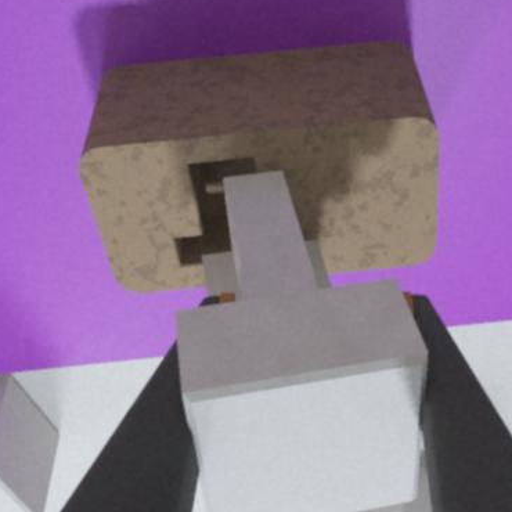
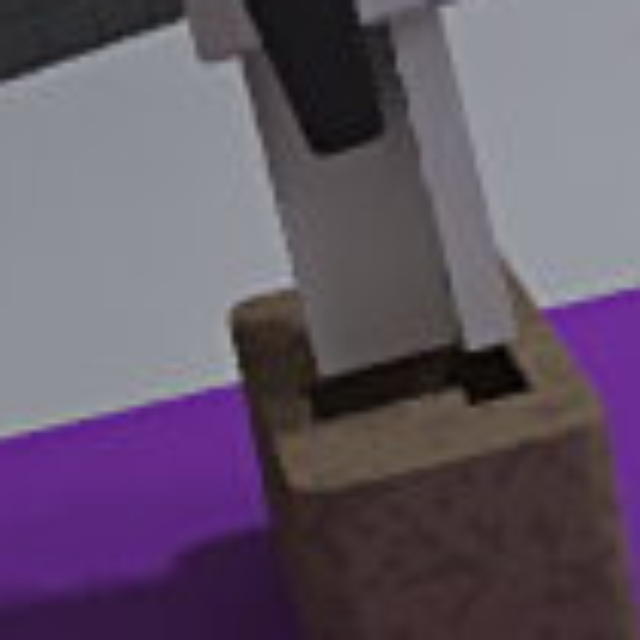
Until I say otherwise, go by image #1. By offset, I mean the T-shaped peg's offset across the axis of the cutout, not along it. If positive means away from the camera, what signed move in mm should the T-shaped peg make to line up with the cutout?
-0.9 mm

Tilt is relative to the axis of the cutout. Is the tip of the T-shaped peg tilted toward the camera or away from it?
away

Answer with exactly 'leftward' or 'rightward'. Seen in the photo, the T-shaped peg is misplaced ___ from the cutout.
rightward

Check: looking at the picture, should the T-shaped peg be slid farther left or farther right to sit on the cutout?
Farther left

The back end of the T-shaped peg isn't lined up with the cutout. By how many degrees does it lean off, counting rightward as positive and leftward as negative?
+7°

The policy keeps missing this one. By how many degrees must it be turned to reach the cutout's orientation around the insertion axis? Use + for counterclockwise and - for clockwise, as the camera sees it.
3°

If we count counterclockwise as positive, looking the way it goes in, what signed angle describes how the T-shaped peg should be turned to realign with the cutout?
3°

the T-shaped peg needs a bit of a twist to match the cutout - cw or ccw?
ccw
